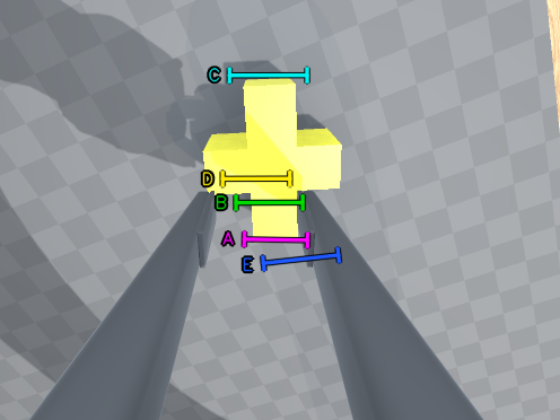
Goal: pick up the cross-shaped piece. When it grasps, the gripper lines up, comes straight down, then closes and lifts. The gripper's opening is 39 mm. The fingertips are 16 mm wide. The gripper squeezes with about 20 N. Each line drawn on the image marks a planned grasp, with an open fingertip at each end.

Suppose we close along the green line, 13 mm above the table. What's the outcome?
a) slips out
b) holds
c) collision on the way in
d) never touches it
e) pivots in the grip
b
